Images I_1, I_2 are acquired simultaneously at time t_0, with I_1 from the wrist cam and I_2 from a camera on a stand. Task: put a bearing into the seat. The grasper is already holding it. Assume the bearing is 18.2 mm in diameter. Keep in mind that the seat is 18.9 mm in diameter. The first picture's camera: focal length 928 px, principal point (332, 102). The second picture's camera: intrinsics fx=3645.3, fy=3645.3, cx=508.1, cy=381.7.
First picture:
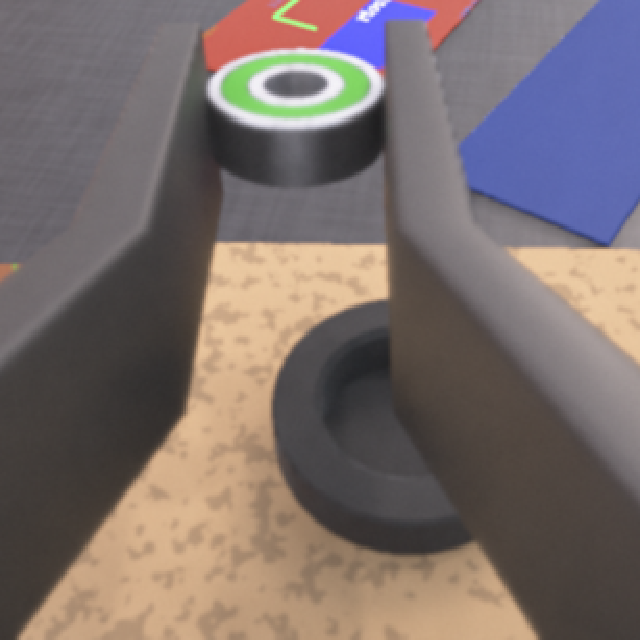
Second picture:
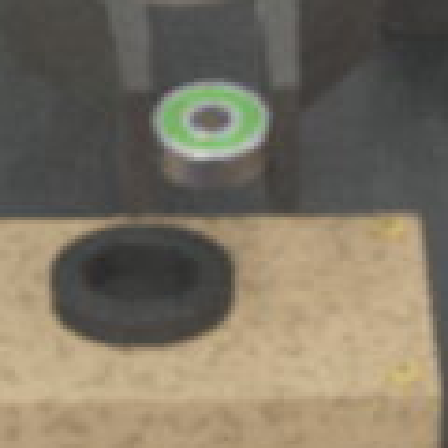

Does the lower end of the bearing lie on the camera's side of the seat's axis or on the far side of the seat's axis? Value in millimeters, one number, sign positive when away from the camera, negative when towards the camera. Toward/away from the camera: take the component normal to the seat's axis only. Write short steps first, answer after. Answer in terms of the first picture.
The first picture: bottom at (297, 141), seat at (405, 396)
The second picture: bottom at (212, 152), seat at (141, 268)
Let g be the gap along the axis, d the offset away from the first picture's camera, and s the offset to the right in the first picture
s ≈ -11.0 mm
In the first picture it looks 24.9 mm out along the axis: 0.6 g + 0.8 d + 0.07 s = 24.9
In the second picture it looks 17.9 mm out along the axis: 0.85 g - 0.53 d - 0.02 s = 17.9
Solving: g = 27.8 mm, d = 11.2 mm
Answer: 11.2

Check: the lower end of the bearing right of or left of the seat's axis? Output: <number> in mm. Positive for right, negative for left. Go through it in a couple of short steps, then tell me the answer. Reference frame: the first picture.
Bottom at (297, 141), seat at (405, 396)
Gap along the axis ≈ 27.9 mm
Pushed straight in, it lands at (309, 321)
Its miss has a component of 93.7 px left
Scale that way ≈ 8.54 px/mm
Offset = 93.7 / 8.54 = 11.0 mm
Answer: -11.0

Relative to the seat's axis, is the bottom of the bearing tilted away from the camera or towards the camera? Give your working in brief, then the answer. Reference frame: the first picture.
If it were straight, the bearing would be seen about 52° from end-on
It's seen about 61° from end-on
Its tail end leans 61 - 52 = 9° away from the camera, so its bottom points towards the camera
Answer: towards
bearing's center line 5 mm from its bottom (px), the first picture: (296, 99)
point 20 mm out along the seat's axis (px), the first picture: (408, 270)
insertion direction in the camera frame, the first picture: [0.03, 0.81, 0.58]
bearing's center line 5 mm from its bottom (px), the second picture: (211, 127)
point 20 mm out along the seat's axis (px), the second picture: (139, 162)
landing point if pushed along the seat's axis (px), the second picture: (214, 302)

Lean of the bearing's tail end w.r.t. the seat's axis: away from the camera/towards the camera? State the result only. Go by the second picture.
towards

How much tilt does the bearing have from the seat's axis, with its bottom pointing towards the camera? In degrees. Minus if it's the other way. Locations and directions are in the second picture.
-9
